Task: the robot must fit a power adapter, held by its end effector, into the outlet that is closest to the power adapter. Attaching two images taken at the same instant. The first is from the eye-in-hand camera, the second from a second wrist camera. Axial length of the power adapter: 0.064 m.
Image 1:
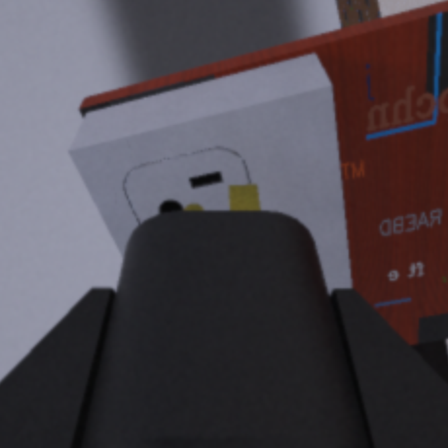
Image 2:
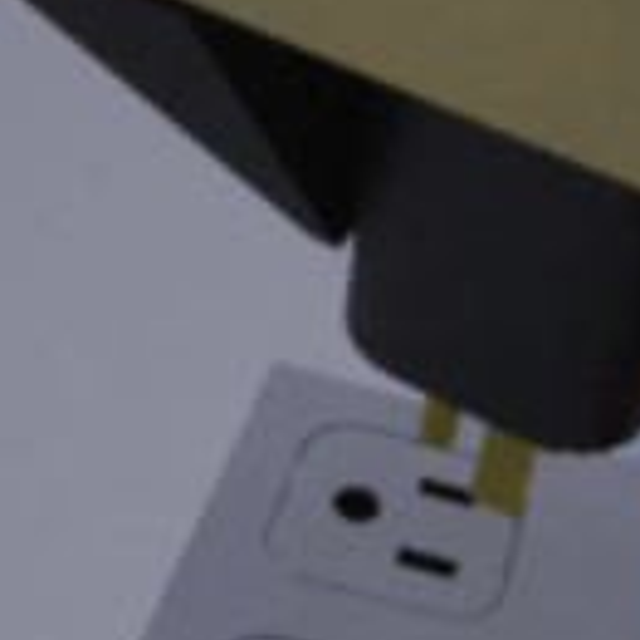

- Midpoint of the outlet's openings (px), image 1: [193, 205]
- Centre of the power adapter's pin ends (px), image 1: [219, 210]
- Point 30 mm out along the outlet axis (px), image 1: [188, 288]
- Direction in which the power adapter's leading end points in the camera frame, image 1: [0.00, -0.65, 0.76]
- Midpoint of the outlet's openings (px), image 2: [400, 516]
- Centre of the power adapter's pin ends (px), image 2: [477, 457]
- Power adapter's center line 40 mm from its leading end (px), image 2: [550, 178]
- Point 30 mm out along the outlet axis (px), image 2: [435, 338]
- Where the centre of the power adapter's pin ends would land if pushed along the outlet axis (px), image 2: [463, 511]
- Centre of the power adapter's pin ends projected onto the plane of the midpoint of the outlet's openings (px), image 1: [219, 186]

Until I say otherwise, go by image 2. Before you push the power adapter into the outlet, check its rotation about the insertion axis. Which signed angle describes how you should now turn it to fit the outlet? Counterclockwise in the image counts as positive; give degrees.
+14°

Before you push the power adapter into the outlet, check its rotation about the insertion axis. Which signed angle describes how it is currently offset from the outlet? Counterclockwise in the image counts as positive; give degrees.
-14°

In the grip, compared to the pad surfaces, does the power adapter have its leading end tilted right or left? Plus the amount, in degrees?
Left, 1°

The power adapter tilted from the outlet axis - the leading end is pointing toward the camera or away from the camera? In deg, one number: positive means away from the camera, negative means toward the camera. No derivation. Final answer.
0

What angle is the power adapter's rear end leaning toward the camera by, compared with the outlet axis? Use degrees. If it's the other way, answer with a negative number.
0

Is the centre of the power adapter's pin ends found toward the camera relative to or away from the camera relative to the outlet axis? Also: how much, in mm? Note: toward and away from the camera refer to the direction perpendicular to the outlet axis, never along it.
Away, 3 mm

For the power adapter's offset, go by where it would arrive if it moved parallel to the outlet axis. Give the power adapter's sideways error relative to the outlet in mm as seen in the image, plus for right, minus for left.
+8 mm

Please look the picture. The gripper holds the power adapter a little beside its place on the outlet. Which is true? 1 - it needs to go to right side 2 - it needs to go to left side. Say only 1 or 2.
2

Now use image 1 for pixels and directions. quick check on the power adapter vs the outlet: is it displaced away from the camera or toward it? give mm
toward the camera, 6 mm

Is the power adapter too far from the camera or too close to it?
Too close to the camera, by 6 mm.
